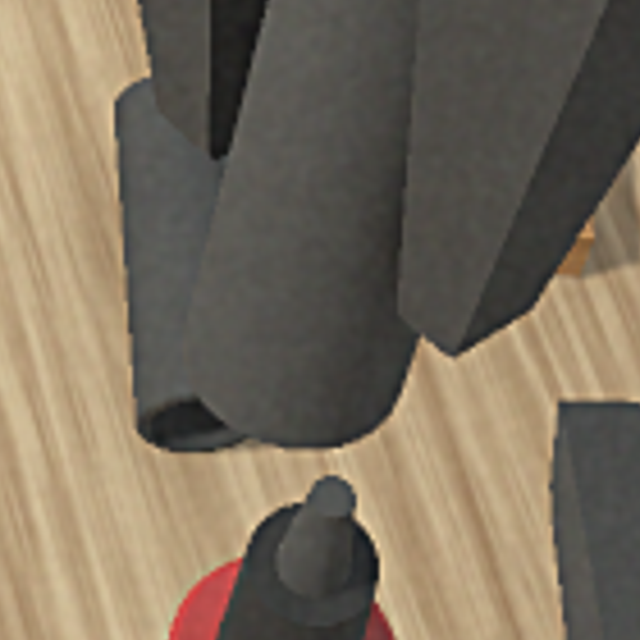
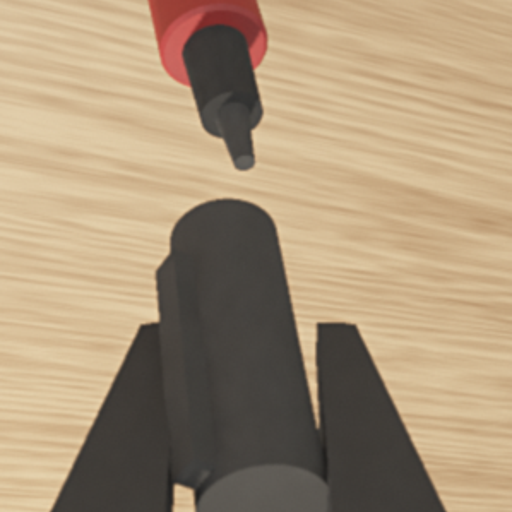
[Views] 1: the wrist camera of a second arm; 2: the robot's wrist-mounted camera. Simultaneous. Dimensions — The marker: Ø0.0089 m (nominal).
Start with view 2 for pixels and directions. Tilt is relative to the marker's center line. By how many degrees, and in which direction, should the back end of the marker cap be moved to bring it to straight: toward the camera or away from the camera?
8.1°, away from the camera
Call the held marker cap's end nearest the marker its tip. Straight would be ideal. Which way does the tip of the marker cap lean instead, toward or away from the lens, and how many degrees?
Away from the lens, 8.1°
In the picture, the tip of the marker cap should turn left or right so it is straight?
left
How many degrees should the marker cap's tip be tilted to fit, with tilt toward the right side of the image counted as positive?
-2.8°
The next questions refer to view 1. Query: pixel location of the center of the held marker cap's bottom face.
[292, 361]
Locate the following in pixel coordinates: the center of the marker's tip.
[333, 496]
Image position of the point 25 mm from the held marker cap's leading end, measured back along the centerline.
[380, 59]
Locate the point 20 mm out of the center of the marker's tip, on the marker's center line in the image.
[385, 321]
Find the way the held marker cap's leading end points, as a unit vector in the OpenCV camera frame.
[-0.14, 0.71, 0.69]
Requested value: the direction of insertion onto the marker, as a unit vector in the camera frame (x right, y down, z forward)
[-0.09, 0.60, 0.79]
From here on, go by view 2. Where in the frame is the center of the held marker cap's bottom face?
[223, 238]
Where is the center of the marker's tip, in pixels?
[244, 163]
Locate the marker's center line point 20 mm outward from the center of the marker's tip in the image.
[278, 291]
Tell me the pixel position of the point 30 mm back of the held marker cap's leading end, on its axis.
[254, 445]
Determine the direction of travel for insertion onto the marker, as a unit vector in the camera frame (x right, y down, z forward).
[-0.19, -0.68, 0.71]
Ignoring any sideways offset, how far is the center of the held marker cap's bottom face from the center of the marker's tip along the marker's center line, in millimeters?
10.5 mm
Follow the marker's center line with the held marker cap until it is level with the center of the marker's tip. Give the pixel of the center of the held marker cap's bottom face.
[208, 174]
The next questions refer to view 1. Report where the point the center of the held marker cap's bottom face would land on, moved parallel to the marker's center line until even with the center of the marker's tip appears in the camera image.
[268, 451]
